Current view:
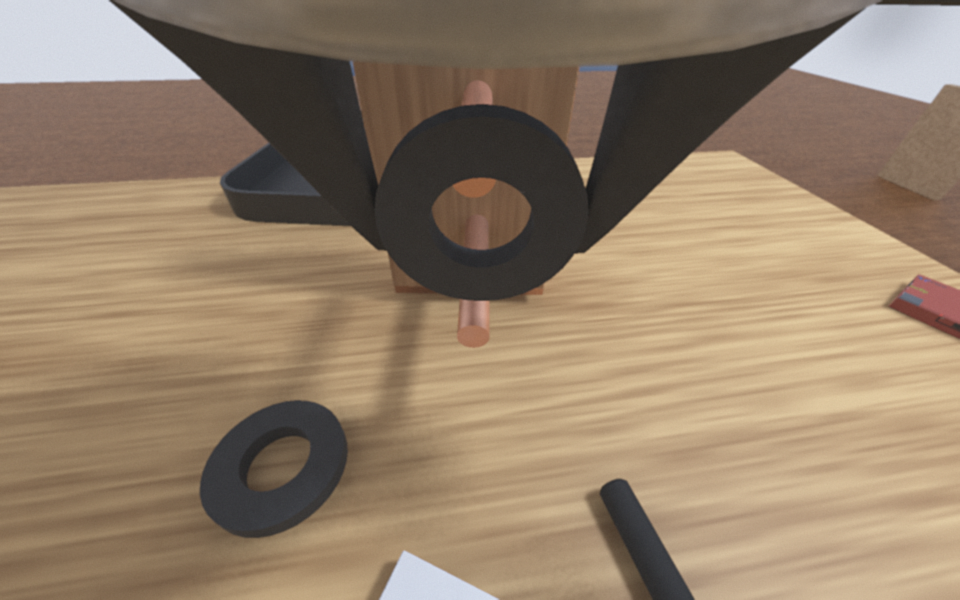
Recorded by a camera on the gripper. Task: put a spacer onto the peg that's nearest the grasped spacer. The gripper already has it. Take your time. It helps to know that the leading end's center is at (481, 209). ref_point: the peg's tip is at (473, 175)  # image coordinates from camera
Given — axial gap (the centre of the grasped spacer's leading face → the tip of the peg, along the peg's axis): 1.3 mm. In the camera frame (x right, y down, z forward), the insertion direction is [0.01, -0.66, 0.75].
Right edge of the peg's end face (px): (496, 176)
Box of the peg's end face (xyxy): [449, 152, 496, 197]
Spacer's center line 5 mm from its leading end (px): (481, 224)
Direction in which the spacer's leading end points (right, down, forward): [0.00, -0.71, 0.71]
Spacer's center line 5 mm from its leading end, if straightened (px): (481, 223)

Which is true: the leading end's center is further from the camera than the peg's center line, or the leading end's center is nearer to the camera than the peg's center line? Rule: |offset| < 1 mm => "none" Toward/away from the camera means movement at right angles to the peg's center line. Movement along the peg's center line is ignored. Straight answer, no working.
Further

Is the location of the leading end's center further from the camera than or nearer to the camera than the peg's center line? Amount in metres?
0.0061 m further

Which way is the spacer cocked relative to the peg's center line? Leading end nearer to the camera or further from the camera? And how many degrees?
3.5° nearer

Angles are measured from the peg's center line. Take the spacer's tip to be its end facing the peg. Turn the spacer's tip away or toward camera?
away
